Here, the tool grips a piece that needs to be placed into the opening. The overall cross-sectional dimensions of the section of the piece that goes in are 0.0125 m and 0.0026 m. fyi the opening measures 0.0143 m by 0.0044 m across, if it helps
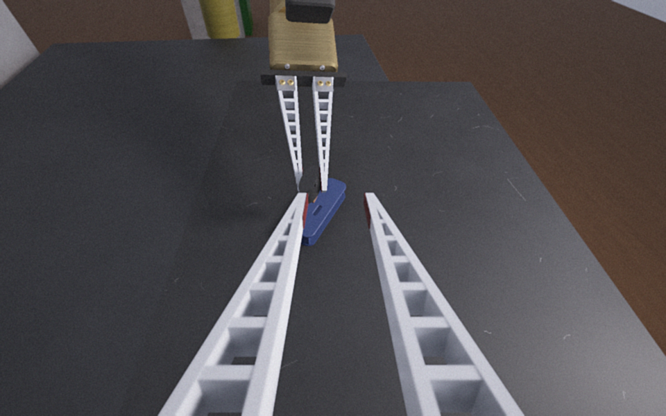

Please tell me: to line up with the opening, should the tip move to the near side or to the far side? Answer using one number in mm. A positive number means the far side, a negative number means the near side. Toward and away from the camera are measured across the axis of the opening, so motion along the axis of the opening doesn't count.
0.1
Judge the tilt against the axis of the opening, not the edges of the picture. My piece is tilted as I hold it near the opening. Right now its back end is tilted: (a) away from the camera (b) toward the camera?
b
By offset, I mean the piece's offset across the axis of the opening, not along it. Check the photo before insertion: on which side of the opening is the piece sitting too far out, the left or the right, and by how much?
The left, 1.6 mm
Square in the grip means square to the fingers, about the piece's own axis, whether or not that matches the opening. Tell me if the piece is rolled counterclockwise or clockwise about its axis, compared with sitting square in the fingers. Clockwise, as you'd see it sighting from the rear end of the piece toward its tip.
clockwise
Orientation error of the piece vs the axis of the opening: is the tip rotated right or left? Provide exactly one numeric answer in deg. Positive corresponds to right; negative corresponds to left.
9
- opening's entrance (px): (317, 210)
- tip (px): (315, 197)
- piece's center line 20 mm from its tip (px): (311, 187)
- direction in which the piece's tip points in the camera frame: [0.11, 0.42, 0.90]
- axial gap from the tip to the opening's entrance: 18.9 mm
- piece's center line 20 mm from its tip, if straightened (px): (314, 182)
